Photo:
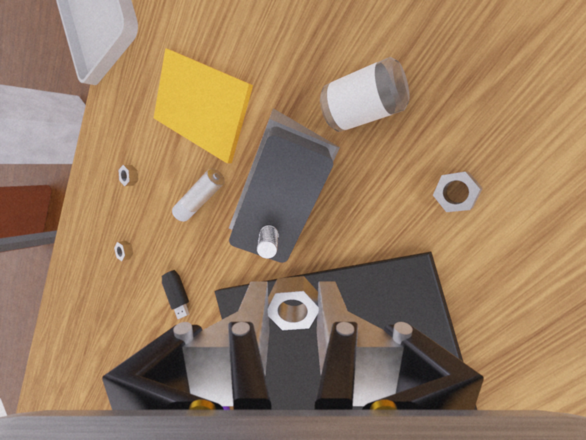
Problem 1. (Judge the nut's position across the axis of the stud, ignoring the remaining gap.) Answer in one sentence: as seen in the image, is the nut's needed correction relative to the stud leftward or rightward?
Its needed correction is leftward.
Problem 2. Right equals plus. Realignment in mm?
-12.2 mm
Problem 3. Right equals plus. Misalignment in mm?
12.2 mm
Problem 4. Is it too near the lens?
Yes
